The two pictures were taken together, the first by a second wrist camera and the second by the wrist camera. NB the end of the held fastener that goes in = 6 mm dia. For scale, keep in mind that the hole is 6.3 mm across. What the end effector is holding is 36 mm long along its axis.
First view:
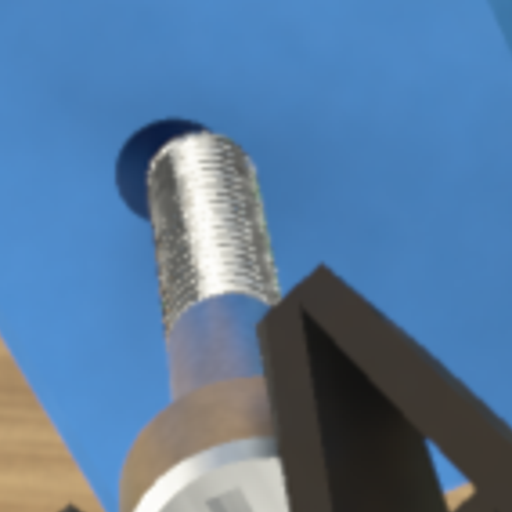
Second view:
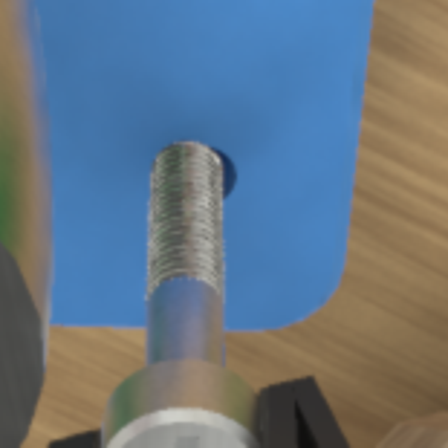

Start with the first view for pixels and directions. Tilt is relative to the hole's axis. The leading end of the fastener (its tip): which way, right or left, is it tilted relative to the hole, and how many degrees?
Left, 2°
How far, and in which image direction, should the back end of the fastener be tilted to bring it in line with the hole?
2° to the left
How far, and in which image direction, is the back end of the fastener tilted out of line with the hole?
2° to the right
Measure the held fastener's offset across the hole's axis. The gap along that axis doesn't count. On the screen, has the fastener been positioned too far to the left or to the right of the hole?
It has been positioned too far to the right.
